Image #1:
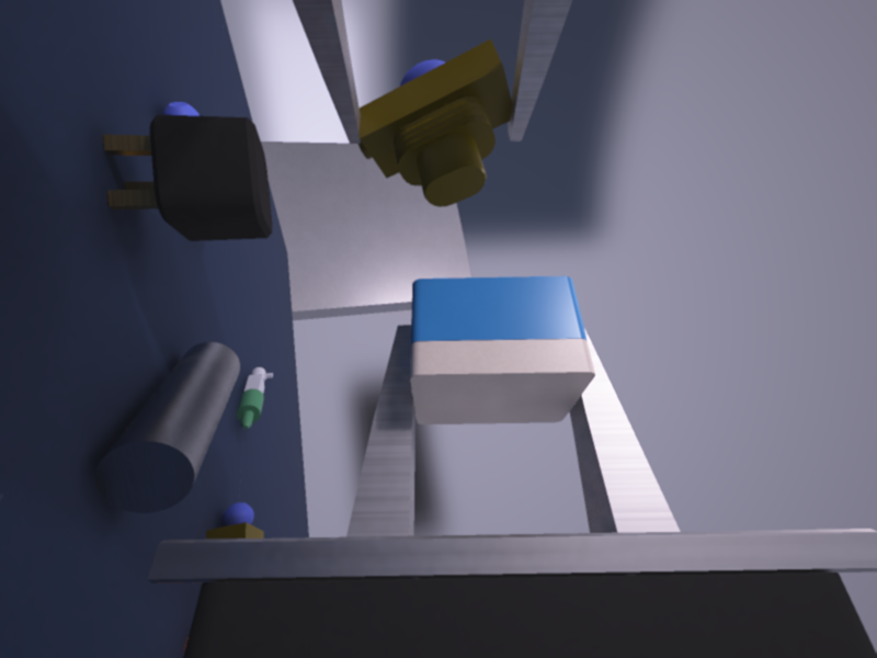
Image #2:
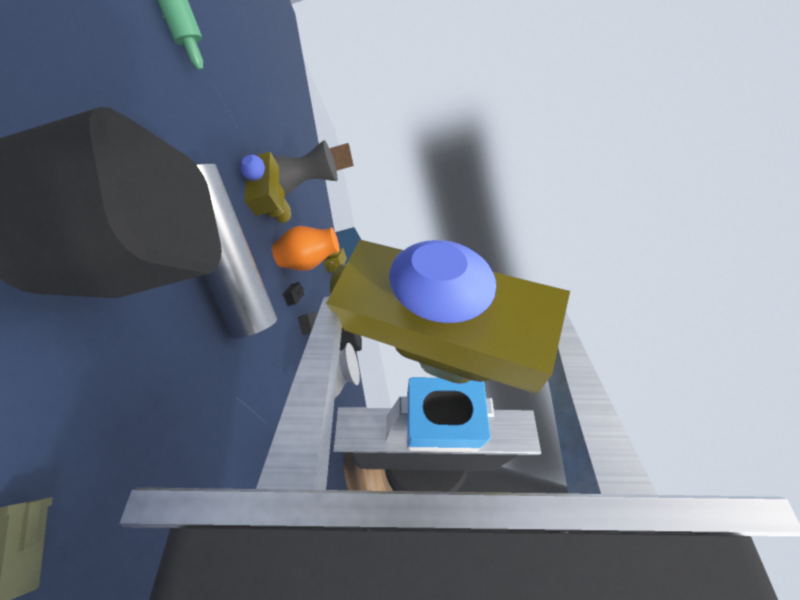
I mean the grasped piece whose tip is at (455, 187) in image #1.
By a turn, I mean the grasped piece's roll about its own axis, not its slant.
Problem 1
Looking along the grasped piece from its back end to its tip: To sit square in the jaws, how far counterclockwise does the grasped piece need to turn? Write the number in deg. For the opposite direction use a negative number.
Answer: 21
